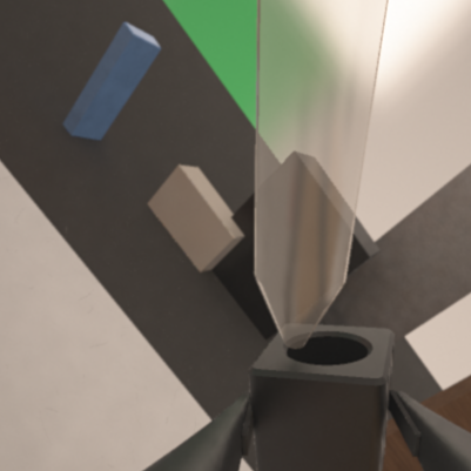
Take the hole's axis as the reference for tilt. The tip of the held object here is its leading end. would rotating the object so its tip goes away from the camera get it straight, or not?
no
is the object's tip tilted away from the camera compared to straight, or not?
yes
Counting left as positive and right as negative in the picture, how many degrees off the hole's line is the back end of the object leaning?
-6°
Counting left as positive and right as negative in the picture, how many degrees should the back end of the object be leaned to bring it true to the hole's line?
6°
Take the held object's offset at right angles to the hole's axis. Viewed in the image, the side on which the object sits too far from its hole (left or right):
Left
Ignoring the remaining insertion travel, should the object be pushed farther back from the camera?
Yes.
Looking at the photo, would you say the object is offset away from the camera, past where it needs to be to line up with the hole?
No
